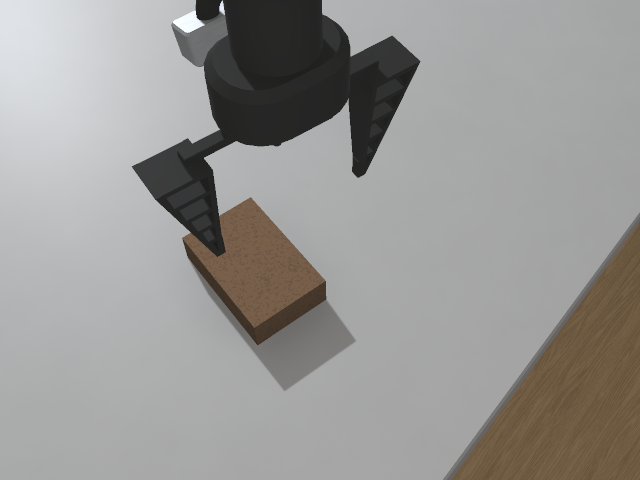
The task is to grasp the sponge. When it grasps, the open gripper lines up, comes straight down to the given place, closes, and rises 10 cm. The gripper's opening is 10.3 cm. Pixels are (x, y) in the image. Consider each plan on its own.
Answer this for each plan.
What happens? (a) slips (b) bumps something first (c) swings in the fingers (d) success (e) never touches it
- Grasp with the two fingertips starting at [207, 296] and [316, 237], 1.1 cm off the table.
d
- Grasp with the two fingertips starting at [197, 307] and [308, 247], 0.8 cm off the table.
d
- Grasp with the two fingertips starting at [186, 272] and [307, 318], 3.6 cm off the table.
e
